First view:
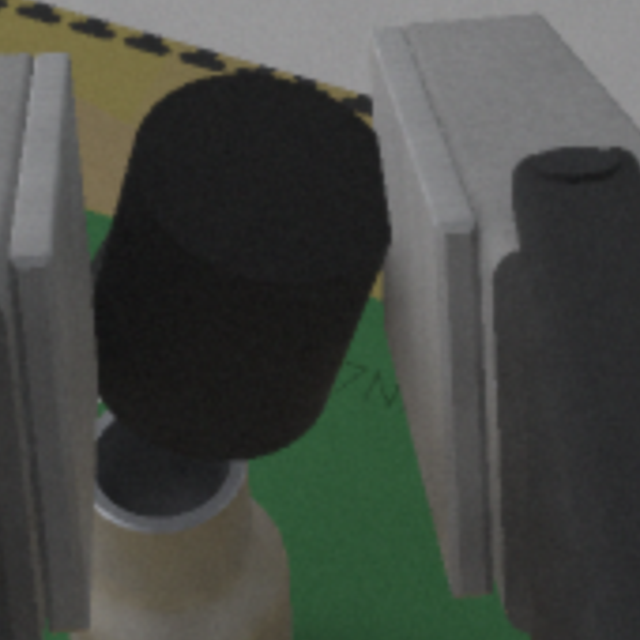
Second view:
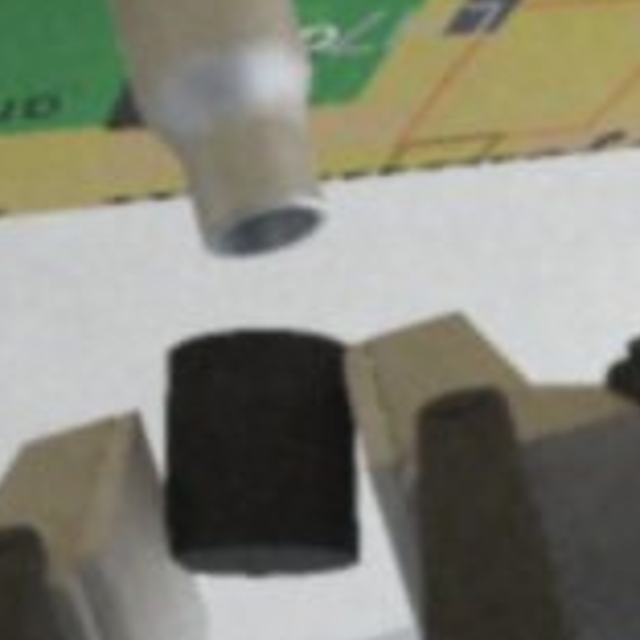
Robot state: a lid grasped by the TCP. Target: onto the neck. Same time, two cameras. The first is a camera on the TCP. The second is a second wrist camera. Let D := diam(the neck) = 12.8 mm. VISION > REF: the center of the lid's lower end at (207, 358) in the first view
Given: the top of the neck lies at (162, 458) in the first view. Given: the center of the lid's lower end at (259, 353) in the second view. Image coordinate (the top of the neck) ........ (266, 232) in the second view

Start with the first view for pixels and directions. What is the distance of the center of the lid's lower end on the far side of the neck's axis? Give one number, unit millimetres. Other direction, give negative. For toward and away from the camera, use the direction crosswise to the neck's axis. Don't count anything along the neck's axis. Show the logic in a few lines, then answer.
The first view: leading end at (207, 358), neck at (162, 458)
The second view: leading end at (259, 353), neck at (266, 232)
Let g be the gap along the axis, d the offset away from the first view's camera, and s the offset to the right in the first view
s ≈ 4.0 mm
In the first view it looks 6.7 mm out along the axis: 0.56 g + 0.83 d - 0.02 s = 6.7
In the second view it looks 11.1 mm out along the axis: 0.93 g + 0.37 d + 0.03 s = 11.1
Solving: g = 11.7 mm, d = 0.3 mm
=> 0.3
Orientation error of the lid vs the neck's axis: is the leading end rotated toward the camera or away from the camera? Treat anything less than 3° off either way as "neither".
neither
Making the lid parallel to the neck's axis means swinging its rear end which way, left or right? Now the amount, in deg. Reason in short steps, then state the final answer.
Leading end at (207, 358)
20 mm back along its center line: (268, 176)
If it were straight, that would be at (192, 177)
The difference has a component of 76.2 px right
At about 15.28 px/mm, that's 76.2 / 15.28 = 5.0 mm
Its rear end leans asin(5.0 / 20) = 14° that way, so its leading end points left
=> left, 14°
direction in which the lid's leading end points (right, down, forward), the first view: [-0.23, 0.65, 0.72]
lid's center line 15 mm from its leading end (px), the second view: (261, 508)
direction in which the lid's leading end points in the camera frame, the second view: [-0.01, -0.95, 0.32]
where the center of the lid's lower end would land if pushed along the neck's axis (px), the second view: (228, 245)
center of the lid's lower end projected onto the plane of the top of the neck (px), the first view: (215, 450)
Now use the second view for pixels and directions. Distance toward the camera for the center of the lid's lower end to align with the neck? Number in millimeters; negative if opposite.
0.5
